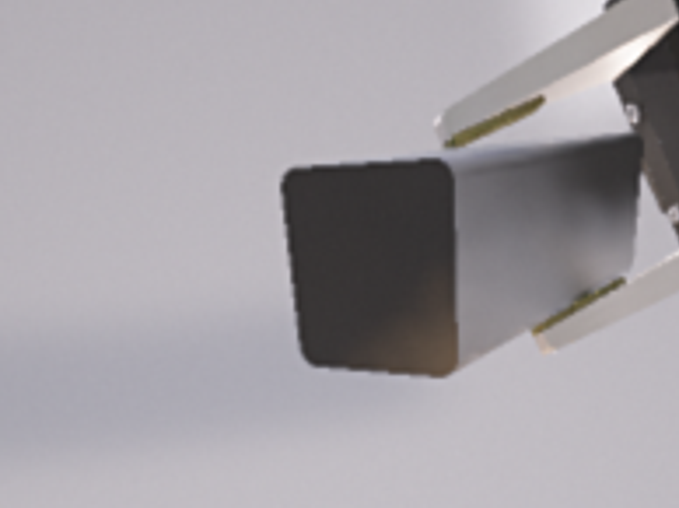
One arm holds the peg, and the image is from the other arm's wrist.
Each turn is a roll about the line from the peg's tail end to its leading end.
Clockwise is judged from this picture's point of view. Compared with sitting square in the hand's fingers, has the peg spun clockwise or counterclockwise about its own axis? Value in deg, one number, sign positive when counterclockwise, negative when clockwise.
-29.3
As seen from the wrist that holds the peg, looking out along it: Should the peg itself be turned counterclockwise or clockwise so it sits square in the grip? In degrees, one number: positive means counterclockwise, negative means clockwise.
-29.3
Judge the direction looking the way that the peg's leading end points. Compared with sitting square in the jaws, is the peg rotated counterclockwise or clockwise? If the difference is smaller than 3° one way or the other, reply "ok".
Counterclockwise
